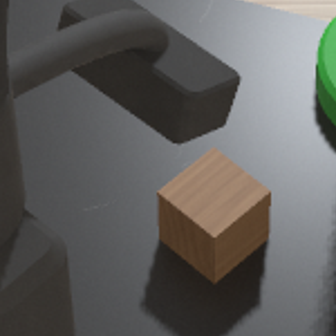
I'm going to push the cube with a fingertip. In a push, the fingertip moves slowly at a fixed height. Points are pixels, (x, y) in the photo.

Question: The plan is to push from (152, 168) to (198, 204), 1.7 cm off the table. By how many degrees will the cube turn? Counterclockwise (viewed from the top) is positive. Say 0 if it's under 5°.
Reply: 0
